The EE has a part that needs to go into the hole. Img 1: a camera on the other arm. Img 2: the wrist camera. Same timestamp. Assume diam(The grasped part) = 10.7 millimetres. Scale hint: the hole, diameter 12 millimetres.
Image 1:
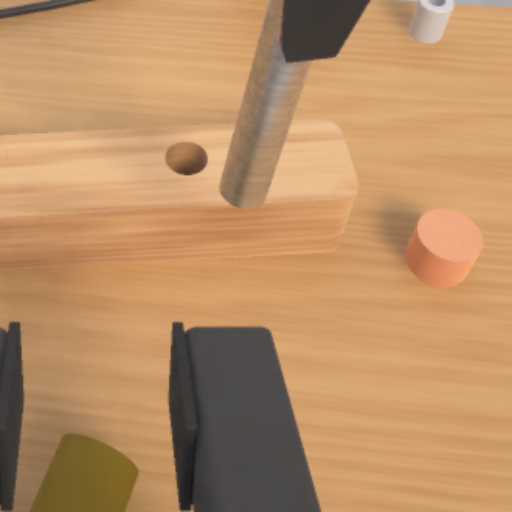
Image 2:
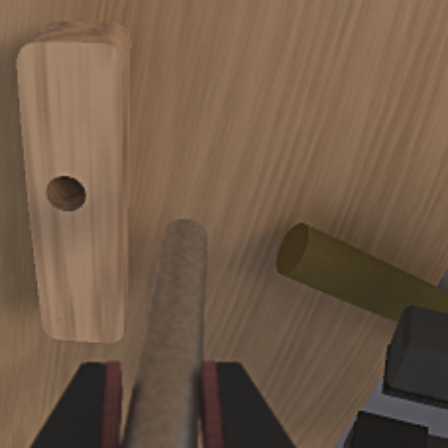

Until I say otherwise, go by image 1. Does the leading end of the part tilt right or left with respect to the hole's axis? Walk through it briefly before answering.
Leading end at (241, 194)
30 mm back along its center line: (271, 96)
If it were straight, that would be at (257, 104)
The difference has a component of 13.4 px right
At about 5.15 px/mm, that's 13.4 / 5.15 = 2.6 mm
Its back end leans asin(2.6 / 30) = 5° that way, so its leading end points left
=> Left

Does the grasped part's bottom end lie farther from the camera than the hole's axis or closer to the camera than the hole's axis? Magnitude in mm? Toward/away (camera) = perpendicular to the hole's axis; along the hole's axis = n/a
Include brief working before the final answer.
Image 1: leading end at (241, 194), hole at (186, 158)
Image 2: leading end at (185, 236), hole at (65, 194)
Let g be the gap along the axis, d the offset away from image 1's camera, and s the offset to the right in image 1
s ≈ 14.5 mm
In image 1 it looks -6.9 mm out along the axis: 0.62 g + 0.78 d - 0.04 s = -6.9
In image 2 it looks 29.7 mm across the axis (right is positive): -0.99 d - 0.11 s = 29.7
Solving: g = 29.6 mm, d = -31.6 mm
=> 31.6 mm closer

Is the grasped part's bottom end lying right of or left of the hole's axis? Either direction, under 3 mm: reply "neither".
Right
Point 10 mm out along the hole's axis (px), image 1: (188, 135)
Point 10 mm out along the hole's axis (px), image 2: (59, 211)
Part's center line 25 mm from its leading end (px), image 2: (178, 294)
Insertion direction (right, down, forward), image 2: [0.05, -0.45, 0.89]
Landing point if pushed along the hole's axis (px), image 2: (184, 178)
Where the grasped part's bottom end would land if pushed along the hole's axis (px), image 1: (229, 263)
